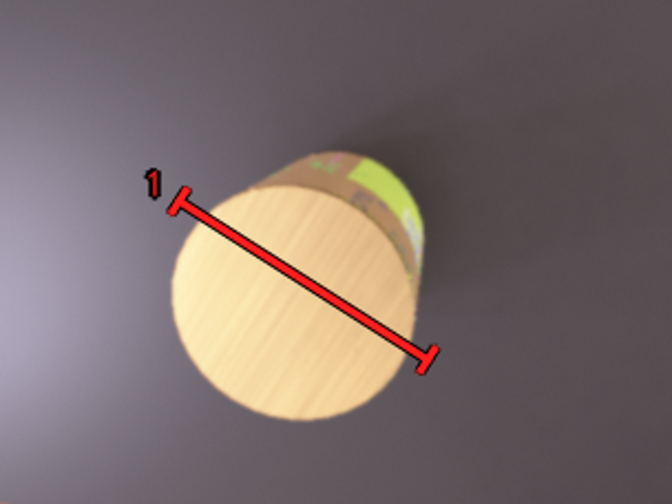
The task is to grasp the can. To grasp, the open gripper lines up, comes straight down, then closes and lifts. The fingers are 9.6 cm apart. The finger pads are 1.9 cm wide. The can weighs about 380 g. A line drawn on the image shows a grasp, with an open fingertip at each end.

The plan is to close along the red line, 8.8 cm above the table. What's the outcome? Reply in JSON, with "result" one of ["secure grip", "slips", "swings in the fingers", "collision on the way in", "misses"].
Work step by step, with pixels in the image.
Open fingertips: (179, 201) and (427, 359)
Way in: clear.
The fingers overlap it by 2.2 cm from their tips.
Width at the pads: 7.3 cm
Once gripped, the pads press on it head-on.
Weight: about 380 g
Center of mass: (321, 267), 0.3 cm horizontally from the middle of where it's gripped
The pads can hold that.
Answer: {"result": "secure grip"}
